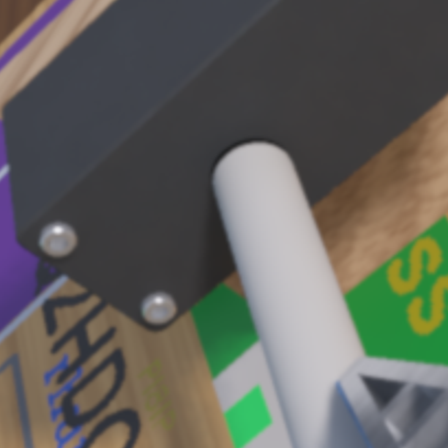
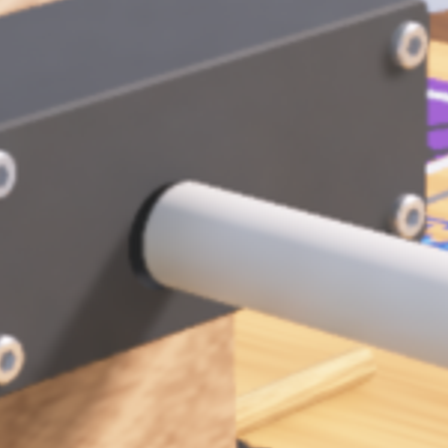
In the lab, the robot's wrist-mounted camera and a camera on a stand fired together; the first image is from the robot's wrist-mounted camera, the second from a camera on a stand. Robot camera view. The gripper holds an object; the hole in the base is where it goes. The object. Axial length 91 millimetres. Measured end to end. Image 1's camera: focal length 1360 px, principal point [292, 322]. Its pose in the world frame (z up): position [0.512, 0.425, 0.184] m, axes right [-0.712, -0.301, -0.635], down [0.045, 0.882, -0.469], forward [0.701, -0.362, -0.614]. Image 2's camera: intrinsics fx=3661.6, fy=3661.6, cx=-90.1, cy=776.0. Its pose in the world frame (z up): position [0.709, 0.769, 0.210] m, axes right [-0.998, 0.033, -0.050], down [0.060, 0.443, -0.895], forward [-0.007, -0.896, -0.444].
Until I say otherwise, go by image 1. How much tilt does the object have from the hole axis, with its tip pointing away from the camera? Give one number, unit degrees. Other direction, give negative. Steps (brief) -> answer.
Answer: If it were straight, the object would be seen about 37° from end-on
It's seen about 37° from end-on
Its back end leans 37 - 37 = 0°
Final answer: 0
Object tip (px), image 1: [253, 178]
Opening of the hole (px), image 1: [251, 173]
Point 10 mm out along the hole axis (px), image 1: [263, 210]
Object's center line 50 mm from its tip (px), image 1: [327, 394]
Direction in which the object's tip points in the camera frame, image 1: [-0.22, -0.65, 0.72]
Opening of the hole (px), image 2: [166, 236]
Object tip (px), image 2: [181, 234]
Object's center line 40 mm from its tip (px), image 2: [421, 303]
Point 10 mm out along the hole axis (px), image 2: [223, 252]
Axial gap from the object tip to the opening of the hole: 2.2 mm
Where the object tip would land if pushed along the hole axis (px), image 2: [169, 231]
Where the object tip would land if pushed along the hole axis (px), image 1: [251, 170]
